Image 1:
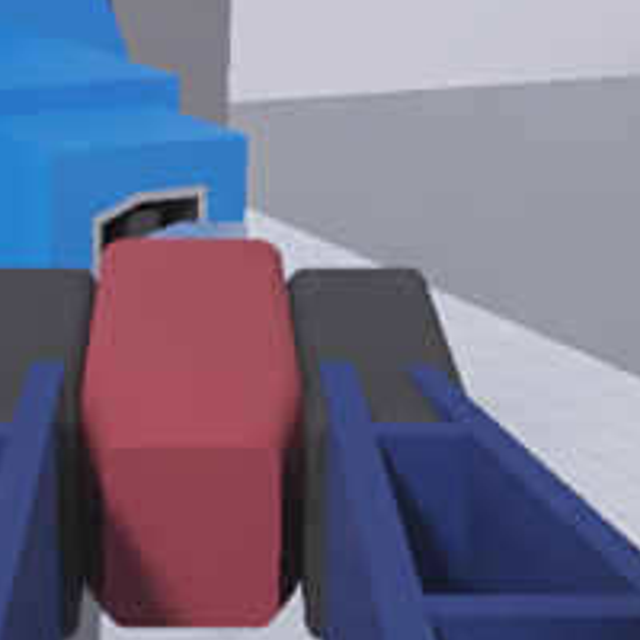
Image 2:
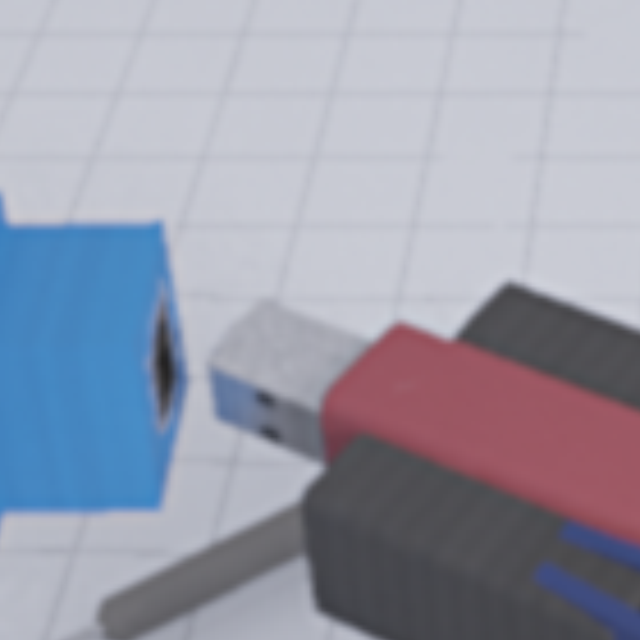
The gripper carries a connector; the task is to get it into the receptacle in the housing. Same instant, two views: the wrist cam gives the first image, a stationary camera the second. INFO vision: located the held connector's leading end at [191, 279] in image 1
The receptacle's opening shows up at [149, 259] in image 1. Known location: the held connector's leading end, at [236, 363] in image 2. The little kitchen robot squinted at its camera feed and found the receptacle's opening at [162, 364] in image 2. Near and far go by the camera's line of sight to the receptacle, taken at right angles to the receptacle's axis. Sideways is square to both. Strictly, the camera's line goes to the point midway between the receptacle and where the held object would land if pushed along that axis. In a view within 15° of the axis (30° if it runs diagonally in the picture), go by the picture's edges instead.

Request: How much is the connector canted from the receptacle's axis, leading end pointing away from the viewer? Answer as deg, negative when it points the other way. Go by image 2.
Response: 23
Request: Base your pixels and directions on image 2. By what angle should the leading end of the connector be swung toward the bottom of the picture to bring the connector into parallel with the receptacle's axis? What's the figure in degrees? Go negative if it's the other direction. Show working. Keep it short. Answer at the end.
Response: Leading end at [236, 363]
30 mm back along its center line: [570, 501]
If it were straight, that would be at [628, 355]
The difference has a component of 141.3 px toward the bottom of the picture
At about 13.78 px/mm, that's 141.3 / 13.78 = 10.3 mm
Its tail end leans asin(10.3 / 30) = 20° that way, so its leading end points toward the top of the picture
Final answer: 20
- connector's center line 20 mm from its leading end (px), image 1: [191, 376]
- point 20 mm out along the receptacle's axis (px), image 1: [309, 332]
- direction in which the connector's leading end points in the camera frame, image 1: [0.00, -0.30, 0.95]
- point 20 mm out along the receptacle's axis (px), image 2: [421, 359]
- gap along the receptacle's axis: 5.8 mm
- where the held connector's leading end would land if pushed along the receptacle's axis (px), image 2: [163, 364]
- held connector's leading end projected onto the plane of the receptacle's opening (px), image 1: [149, 259]
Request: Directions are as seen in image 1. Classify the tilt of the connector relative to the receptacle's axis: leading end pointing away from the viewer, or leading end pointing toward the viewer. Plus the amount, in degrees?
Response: 27 deg away
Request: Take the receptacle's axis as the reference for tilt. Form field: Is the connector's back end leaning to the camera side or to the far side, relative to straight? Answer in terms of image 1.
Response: The back end leans 27° to the camera side.
